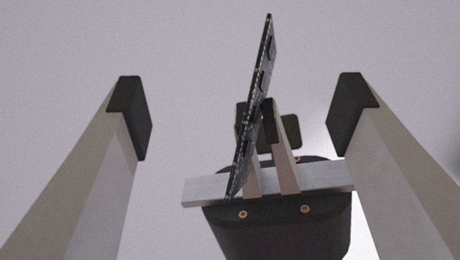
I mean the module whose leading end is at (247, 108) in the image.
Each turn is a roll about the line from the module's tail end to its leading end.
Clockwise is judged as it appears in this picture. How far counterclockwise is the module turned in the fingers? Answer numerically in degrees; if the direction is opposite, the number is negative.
-21
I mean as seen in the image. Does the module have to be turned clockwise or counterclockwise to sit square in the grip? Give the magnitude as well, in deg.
Counterclockwise, 21 degrees
